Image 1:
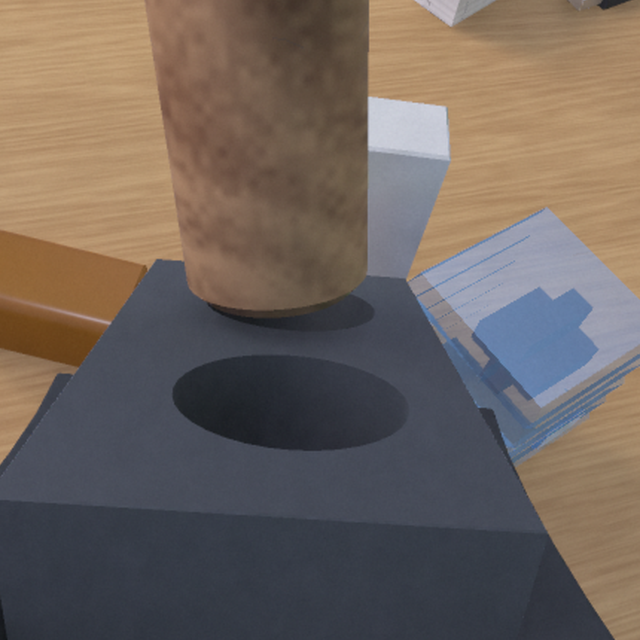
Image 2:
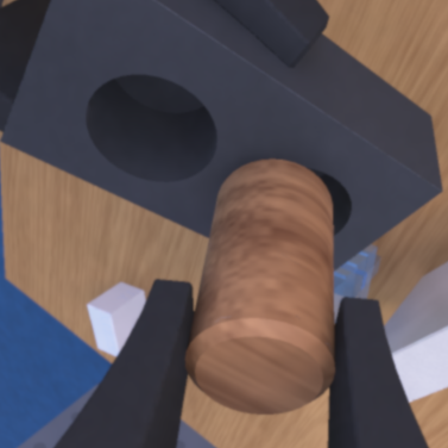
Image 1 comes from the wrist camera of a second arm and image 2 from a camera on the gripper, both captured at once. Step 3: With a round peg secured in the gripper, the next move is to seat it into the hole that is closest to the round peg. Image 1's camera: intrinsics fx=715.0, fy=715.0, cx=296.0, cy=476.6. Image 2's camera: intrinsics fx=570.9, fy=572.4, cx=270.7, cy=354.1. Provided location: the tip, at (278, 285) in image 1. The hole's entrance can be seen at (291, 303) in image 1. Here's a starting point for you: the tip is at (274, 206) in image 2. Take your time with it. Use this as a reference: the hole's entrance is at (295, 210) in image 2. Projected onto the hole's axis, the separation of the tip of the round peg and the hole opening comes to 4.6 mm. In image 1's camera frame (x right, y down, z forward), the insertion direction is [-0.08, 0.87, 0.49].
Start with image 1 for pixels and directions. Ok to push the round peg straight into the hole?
No. Tilt the round peg's rear end 7.6 degrees right and 7.7 degrees farther from the camera, pivoting on its tip. Move the round peg 0.0021 m right and 0.0074 m farther from the camera. Then push it straight in.
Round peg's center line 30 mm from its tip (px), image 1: (260, 46)
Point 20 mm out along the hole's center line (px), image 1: (301, 166)
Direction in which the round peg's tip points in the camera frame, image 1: [0.05, 0.80, 0.60]
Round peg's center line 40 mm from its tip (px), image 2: (262, 341)
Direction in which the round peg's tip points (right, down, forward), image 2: [0.06, -0.77, 0.64]
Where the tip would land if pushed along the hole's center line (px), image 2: (275, 191)
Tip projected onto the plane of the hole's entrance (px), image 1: (276, 316)
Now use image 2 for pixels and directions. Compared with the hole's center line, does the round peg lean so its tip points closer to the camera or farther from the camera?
Farther
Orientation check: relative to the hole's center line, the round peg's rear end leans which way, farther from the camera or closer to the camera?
Closer
